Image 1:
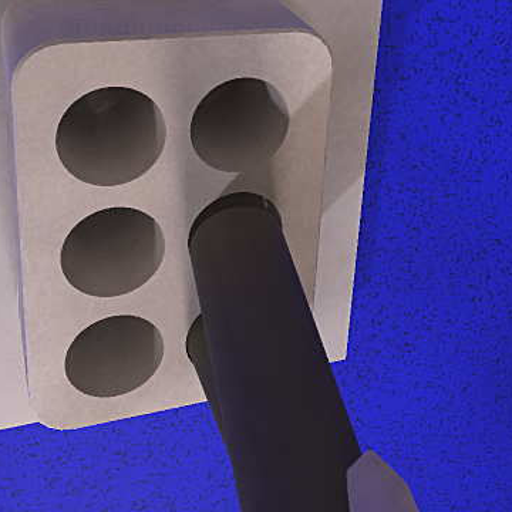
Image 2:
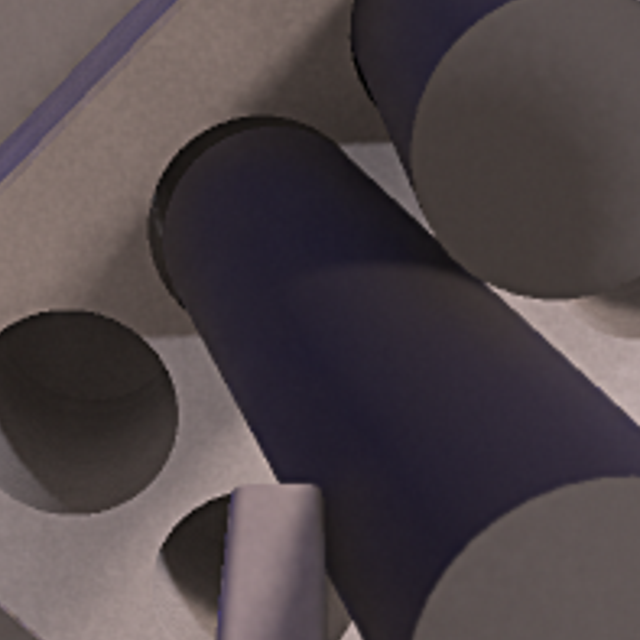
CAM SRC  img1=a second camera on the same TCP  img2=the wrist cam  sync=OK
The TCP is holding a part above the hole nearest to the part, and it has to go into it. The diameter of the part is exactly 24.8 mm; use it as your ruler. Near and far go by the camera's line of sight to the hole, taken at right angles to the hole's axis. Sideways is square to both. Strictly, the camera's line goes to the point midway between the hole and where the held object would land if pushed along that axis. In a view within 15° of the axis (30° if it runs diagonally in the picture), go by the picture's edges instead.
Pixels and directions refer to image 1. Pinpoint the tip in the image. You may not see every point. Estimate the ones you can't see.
(237, 245)

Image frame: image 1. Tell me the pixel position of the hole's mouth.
(235, 235)

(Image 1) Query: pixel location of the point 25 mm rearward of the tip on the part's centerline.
(255, 311)

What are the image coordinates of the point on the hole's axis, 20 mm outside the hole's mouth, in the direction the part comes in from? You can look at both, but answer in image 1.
(259, 277)

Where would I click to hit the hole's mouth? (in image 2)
(260, 229)

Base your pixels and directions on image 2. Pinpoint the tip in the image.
(270, 236)

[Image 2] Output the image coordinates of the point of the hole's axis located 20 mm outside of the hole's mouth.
(265, 274)

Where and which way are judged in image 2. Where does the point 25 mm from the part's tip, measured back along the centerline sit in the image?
(315, 295)

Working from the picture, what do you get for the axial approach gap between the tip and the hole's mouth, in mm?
3.5 mm

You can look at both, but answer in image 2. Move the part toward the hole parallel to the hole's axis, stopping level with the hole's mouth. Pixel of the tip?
(269, 229)

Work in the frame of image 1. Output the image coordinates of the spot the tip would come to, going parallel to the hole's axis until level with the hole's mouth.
(233, 238)

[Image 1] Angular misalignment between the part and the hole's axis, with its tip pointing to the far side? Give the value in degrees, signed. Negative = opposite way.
-3

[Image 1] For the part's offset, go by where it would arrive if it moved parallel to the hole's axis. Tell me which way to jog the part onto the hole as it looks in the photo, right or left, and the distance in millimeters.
Right, 1.0 millimeters

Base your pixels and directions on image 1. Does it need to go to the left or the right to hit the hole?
right

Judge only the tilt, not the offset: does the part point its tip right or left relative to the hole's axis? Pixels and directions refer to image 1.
Right

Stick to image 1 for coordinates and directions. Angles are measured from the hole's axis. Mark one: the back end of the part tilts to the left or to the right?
left
